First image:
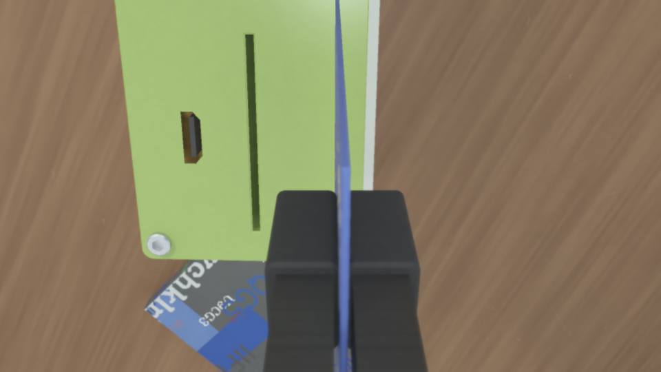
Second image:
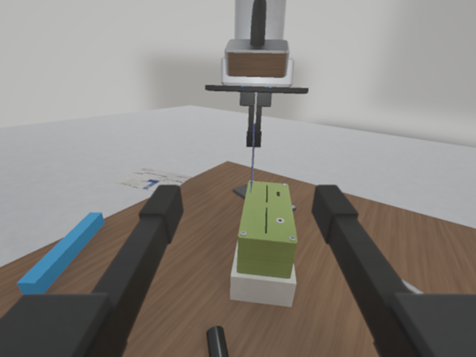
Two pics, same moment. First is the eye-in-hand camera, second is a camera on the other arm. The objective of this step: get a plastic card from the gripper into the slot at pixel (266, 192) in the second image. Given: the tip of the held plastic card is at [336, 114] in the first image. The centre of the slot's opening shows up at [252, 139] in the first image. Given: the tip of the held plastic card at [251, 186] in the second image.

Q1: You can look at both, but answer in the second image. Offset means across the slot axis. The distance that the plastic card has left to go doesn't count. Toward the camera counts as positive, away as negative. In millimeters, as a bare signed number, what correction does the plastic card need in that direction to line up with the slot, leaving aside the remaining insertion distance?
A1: -10.9
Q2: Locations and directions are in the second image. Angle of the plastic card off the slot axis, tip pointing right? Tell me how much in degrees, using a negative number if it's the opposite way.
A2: 1
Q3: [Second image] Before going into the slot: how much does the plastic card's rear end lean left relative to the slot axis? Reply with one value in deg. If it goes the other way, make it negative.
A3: 1
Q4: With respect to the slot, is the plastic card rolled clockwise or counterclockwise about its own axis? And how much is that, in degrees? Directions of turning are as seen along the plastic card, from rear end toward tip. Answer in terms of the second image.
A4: 1° counterclockwise
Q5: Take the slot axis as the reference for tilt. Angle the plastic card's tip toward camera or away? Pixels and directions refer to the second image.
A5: away
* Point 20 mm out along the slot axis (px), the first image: [241, 162]
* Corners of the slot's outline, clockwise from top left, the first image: [244, 35], [253, 35], [260, 231], [252, 231]
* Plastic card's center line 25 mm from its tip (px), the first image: [337, 157]
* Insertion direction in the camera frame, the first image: [0.02, -0.36, 0.93]
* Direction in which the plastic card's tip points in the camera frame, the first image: [0.00, -0.46, 0.89]
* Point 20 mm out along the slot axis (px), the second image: [268, 180]
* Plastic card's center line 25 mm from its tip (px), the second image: [252, 169]
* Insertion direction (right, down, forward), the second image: [-0.05, 0.90, 0.44]
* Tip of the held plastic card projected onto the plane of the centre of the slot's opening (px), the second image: [251, 195]
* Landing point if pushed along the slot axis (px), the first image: [337, 100]
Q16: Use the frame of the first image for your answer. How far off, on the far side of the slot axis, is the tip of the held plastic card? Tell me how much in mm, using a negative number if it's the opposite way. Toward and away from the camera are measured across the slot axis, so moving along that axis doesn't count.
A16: -17.2
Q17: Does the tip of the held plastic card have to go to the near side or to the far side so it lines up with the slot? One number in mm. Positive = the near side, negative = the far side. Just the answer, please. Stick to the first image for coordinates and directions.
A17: -17.2
